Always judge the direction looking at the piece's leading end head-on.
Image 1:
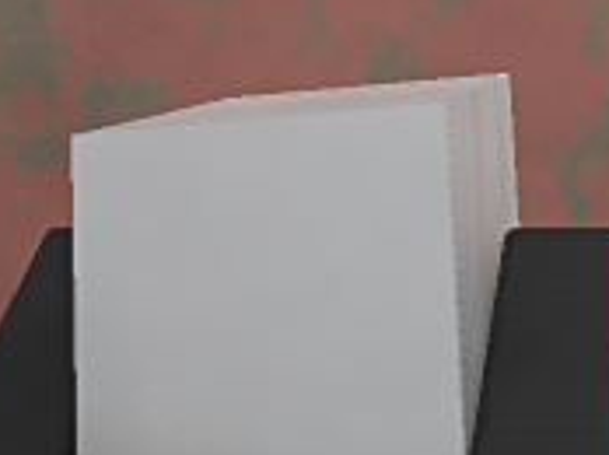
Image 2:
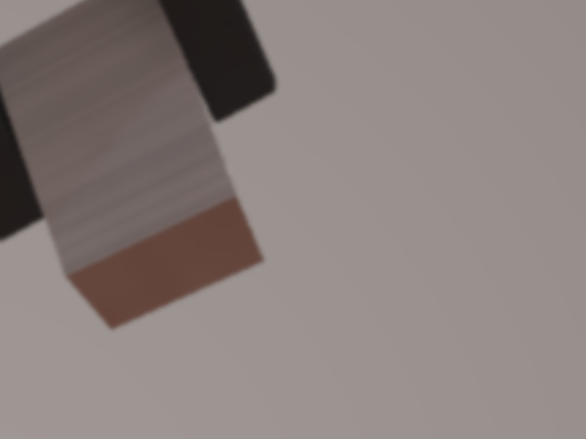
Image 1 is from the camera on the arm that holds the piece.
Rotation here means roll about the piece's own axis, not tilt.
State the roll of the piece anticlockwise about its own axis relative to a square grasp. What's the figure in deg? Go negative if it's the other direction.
-5

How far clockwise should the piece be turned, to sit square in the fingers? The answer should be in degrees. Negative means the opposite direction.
-5

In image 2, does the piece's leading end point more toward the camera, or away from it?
Toward
